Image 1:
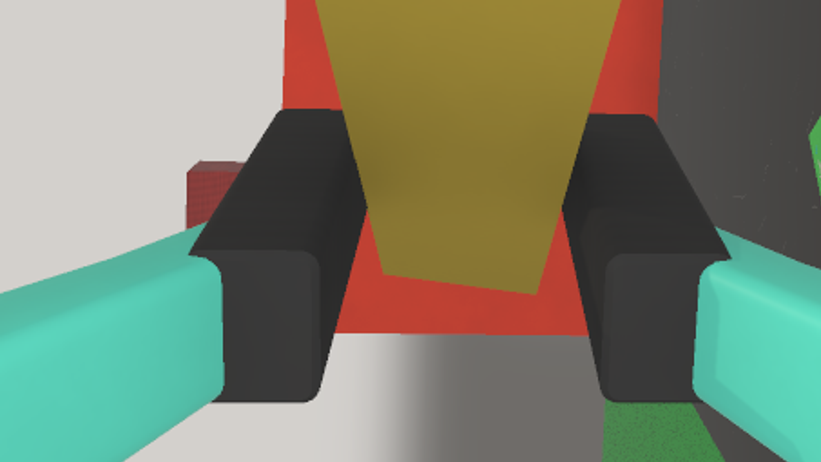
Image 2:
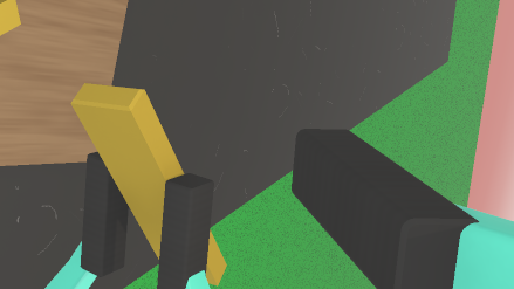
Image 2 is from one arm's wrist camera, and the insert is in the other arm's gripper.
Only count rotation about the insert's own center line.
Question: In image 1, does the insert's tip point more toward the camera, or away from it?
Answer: away
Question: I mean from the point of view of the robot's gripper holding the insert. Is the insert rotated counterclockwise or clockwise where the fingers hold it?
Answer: clockwise
